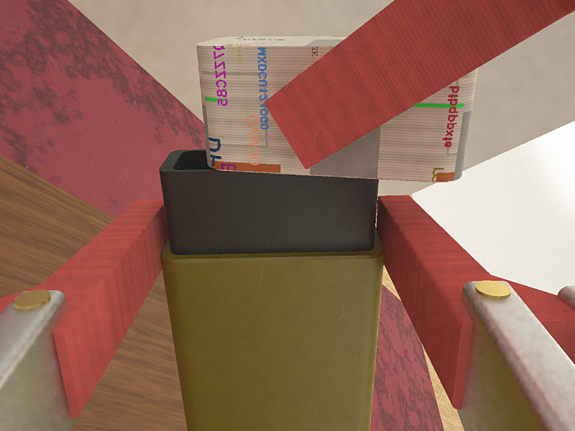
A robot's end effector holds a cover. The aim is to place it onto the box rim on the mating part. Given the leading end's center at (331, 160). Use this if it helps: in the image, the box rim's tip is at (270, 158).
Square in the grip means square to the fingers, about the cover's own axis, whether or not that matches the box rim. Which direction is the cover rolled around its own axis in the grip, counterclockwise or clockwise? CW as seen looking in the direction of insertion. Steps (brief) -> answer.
Across its leading end, its midline runs from (217, 154) to (458, 166)
Square in the fingers, that would run from (230, 145) to (457, 178)
So it's rolled about 15° counterclockwise
Final answer: counterclockwise
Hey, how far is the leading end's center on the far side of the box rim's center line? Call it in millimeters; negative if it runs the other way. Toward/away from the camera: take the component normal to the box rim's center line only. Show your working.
Leading end at (331, 160), box rim at (270, 158)
Gap along the axis ≈ 0.2 mm
Pushed straight on, it lands at (331, 160)
Its miss has a component of 3.3 px to the near side
Scale that way ≈ 1.43 px/mm
Offset = 3.3 / 1.43 = 2.3 mm
Final answer: -2.3
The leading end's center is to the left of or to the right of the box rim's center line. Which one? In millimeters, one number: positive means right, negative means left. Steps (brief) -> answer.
Leading end at (331, 160), box rim at (270, 158)
Gap along the axis ≈ 0.2 mm
Pushed straight on, it lands at (331, 160)
Its miss has a component of 61.8 px right
Scale that way ≈ 4.45 px/mm
Offset = 61.8 / 4.45 = 13.9 mm
Final answer: 13.9
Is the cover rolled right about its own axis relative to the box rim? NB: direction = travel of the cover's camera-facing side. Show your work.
Across its leading end, its midline runs from (217, 154) to (458, 166)
Matched to the box rim, that would run from (211, 162) to (452, 157)
So it's rolled about 12° left
Final answer: no
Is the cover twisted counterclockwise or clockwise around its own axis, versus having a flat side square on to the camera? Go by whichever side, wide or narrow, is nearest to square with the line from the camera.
clockwise
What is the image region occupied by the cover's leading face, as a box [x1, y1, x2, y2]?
[200, 141, 465, 184]
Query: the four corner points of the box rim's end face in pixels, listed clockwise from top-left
(172, 150), (369, 145), (381, 167), (156, 172)
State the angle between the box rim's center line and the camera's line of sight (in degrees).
72°
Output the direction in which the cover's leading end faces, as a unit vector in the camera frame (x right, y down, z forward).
[0.02, 0.90, 0.43]
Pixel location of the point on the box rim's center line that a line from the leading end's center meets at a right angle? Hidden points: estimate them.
(270, 157)
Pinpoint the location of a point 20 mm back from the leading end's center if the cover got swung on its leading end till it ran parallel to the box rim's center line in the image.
(334, 66)
